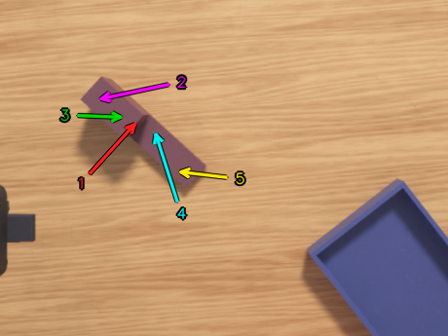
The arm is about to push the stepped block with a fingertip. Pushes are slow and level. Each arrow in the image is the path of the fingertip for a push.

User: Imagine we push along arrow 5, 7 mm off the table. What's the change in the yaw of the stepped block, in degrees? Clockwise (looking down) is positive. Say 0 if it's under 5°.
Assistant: 9
